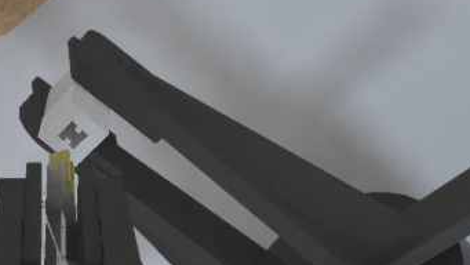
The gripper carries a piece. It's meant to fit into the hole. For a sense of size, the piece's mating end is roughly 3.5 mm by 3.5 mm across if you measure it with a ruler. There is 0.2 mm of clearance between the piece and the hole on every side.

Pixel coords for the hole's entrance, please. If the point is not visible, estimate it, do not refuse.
x=72, y=135
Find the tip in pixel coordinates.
x=61, y=159
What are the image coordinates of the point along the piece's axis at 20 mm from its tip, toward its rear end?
x=61, y=223
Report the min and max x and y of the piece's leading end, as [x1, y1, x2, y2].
[49, 148, 73, 170]
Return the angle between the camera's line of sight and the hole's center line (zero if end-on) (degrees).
26
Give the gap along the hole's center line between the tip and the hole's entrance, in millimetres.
9
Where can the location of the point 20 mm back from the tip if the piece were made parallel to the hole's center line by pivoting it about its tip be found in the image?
x=50, y=223
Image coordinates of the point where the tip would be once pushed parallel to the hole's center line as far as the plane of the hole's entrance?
x=66, y=135
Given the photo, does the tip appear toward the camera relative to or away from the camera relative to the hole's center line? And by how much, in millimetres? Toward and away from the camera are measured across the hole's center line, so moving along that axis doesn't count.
0 mm
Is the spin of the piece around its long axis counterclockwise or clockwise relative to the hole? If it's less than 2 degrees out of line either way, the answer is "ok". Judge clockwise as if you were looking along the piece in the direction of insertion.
Clockwise
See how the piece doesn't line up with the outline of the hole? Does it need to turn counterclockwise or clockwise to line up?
counterclockwise
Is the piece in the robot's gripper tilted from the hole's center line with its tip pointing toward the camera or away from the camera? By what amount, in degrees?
1 degree away
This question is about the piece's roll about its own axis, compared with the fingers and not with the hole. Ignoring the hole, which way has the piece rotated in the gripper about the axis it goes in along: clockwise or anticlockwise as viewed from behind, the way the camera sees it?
anticlockwise
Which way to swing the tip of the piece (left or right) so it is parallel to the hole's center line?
Right
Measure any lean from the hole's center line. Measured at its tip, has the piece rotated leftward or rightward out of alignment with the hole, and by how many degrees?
Leftward, 5°
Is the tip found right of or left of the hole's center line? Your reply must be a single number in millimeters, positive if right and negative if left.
-1
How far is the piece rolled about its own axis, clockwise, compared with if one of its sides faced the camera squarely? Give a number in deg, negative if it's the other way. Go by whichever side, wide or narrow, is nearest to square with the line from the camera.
-17
